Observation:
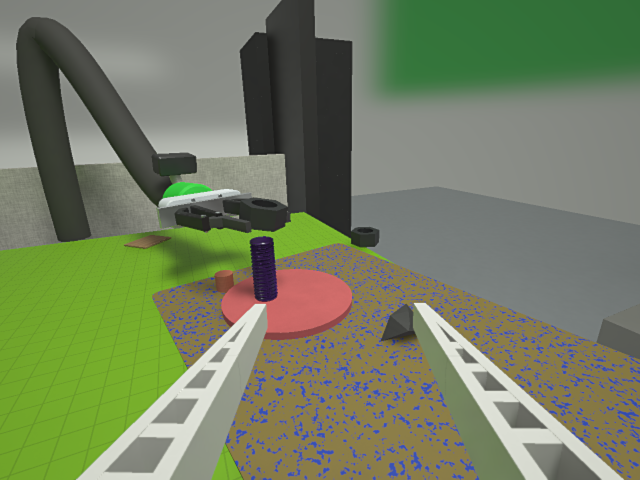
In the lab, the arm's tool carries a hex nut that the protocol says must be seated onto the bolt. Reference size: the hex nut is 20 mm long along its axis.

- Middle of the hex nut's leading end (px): [262, 224]
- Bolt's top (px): [261, 239]
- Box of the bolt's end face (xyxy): [250, 236, 272, 243]
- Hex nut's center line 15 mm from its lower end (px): [263, 209]
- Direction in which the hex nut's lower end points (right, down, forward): [-0.17, 0.93, 0.34]
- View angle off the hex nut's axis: 72 degrees
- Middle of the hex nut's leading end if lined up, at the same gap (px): [260, 225]
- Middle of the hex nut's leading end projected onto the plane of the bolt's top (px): [263, 238]
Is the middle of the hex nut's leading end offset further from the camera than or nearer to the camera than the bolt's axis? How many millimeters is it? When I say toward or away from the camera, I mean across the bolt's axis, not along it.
Unclear from this view: probably between 1 mm further and 15 mm further. A closer look or another angle would help.
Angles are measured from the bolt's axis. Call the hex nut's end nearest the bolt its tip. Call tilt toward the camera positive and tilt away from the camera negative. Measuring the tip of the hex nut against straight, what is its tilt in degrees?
-4°
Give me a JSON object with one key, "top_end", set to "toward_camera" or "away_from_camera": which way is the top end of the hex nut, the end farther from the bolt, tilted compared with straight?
{"top_end": "toward_camera"}
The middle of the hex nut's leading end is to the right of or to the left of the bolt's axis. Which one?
Right
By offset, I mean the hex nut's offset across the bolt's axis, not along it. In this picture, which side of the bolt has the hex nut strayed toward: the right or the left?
It has strayed toward the right.
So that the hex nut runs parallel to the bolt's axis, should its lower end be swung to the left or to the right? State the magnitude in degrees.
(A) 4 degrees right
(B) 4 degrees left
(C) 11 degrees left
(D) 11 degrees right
D
